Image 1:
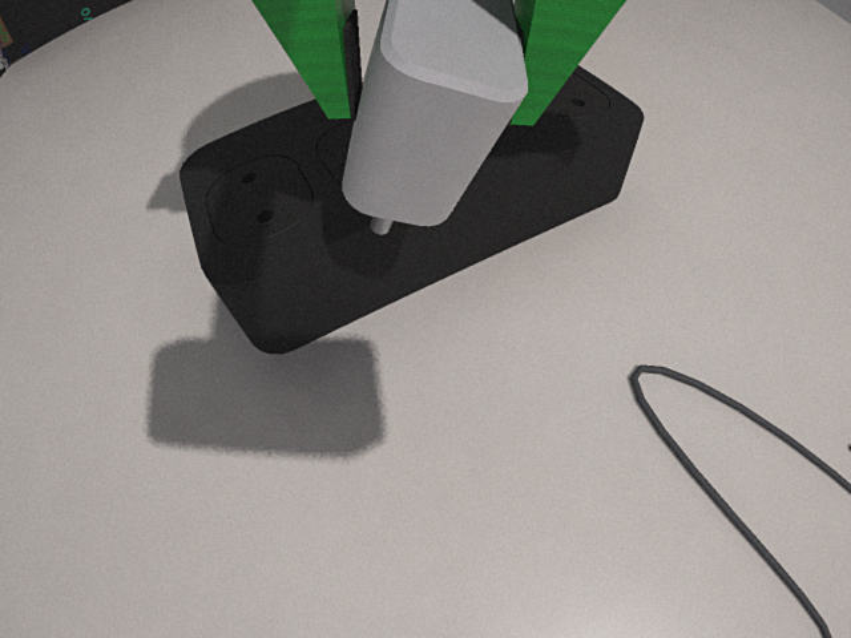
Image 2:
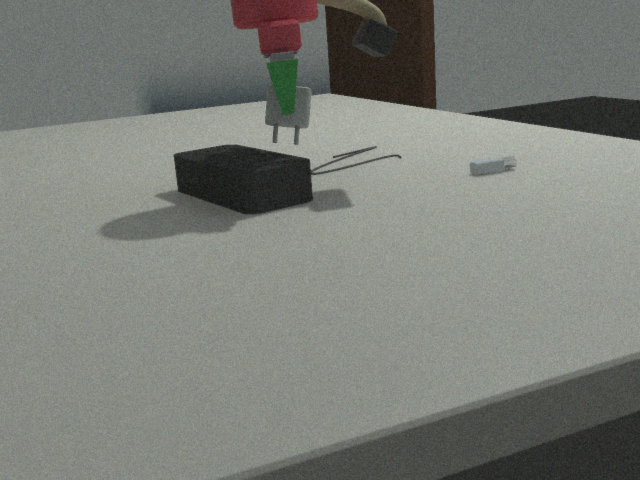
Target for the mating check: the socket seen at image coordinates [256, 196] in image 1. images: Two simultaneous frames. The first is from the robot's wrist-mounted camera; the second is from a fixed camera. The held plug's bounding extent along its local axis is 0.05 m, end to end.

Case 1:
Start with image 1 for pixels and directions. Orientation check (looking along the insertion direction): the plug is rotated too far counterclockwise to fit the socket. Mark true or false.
False
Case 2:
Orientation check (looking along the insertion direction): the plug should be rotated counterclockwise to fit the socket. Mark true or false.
True
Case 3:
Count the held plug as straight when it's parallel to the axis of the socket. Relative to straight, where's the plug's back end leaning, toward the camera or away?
It's leaning toward the camera.
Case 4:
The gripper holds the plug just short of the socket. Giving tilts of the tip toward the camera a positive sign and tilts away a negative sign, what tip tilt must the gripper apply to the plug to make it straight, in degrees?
+17°
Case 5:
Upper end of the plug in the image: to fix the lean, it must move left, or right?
left
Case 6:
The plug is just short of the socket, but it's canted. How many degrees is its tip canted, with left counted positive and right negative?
+15°
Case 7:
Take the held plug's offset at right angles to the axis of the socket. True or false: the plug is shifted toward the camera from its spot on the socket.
True
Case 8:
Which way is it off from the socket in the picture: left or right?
Right
